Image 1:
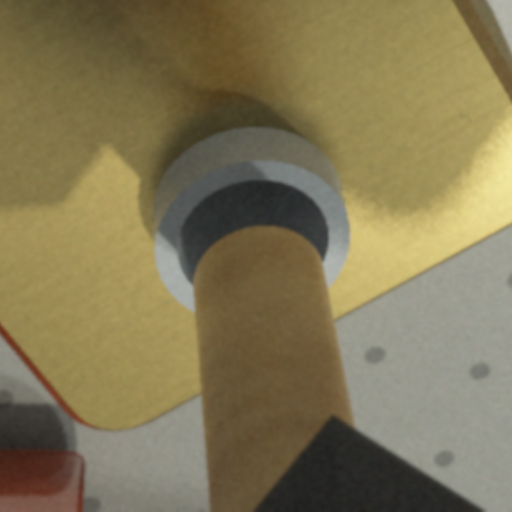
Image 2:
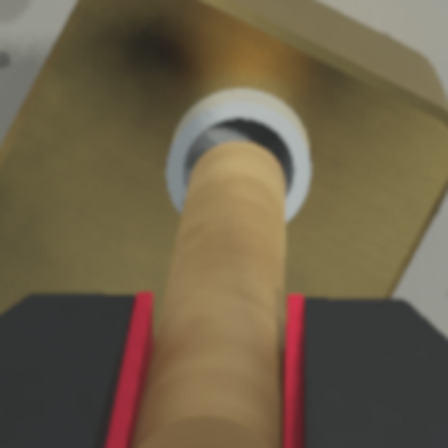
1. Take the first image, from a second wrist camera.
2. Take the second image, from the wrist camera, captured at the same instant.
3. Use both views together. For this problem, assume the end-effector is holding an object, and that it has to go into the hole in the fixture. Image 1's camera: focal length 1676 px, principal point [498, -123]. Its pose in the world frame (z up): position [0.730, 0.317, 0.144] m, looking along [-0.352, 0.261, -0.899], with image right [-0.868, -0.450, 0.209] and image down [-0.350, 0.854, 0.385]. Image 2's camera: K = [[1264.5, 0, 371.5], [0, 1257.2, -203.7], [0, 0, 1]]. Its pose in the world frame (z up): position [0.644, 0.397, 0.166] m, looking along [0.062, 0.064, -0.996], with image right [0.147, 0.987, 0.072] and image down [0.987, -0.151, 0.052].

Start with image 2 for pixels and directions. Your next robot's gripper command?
It's lined up and straight, so guide it straight in.
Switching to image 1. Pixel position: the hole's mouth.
[253, 244]
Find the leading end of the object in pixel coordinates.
[259, 281]
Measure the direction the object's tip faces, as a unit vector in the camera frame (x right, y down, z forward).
[-0.21, -0.38, 0.90]
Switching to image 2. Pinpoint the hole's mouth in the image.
[238, 172]
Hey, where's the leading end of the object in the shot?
[237, 188]
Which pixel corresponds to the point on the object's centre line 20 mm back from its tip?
[227, 270]
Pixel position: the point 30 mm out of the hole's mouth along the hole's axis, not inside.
[227, 295]
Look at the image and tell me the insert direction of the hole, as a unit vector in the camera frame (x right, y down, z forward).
[-0.07, -0.05, 1.00]
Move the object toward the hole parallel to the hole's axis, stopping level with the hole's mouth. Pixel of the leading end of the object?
[238, 171]
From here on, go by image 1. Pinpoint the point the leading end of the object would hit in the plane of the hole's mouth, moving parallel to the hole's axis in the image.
[254, 244]
